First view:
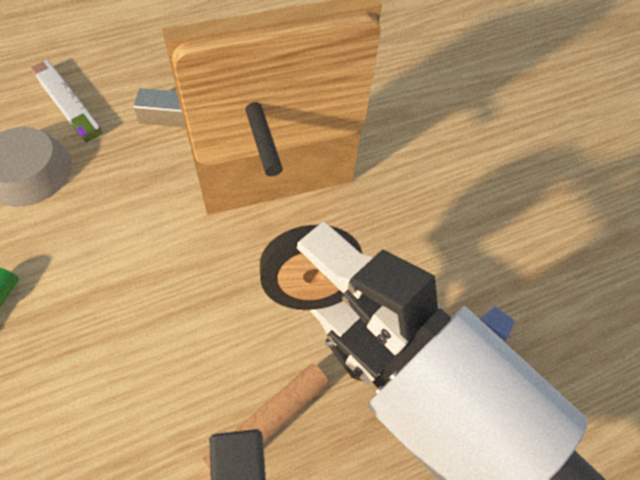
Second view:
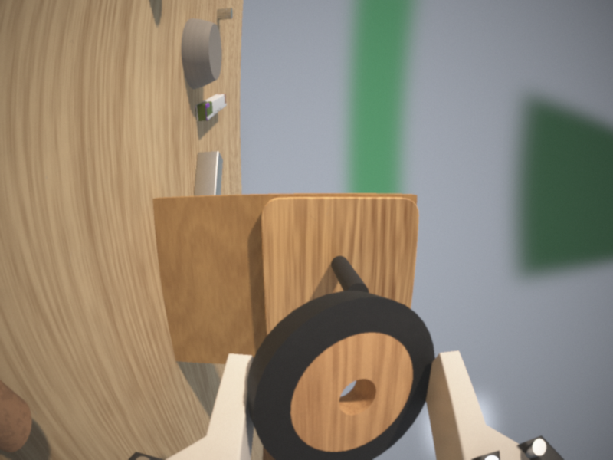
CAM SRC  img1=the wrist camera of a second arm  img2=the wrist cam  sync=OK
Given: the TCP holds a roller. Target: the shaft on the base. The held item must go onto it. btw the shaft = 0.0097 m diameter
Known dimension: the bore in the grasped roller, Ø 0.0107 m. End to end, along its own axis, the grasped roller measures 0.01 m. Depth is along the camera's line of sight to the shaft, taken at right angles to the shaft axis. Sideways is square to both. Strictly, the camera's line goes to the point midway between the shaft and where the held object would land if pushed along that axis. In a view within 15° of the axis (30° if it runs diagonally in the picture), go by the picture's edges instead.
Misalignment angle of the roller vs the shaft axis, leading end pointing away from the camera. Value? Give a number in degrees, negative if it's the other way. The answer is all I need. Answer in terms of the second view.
3

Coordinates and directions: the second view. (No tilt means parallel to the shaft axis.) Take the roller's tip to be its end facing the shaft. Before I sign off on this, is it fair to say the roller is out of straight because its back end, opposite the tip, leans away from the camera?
No

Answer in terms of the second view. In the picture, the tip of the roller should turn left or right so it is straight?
right
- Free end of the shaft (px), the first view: (274, 170)
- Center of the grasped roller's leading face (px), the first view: (311, 261)
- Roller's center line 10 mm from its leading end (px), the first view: (313, 276)
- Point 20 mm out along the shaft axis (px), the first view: (284, 202)
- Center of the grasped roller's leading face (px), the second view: (339, 381)
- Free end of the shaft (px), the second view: (357, 293)
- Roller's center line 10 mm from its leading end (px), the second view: (357, 397)
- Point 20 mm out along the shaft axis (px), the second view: (370, 314)
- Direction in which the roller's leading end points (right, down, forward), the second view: [-0.36, 0.01, 0.93]
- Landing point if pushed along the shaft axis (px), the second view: (320, 309)
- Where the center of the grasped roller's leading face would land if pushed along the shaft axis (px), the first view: (285, 185)

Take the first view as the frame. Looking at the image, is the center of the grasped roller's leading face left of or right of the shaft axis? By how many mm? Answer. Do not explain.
3.5 mm right

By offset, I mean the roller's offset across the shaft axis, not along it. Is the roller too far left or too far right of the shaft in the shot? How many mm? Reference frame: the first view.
Right, 3.5 mm

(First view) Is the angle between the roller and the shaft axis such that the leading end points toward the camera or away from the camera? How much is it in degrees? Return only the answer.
19° away

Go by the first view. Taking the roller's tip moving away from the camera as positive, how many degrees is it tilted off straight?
19°
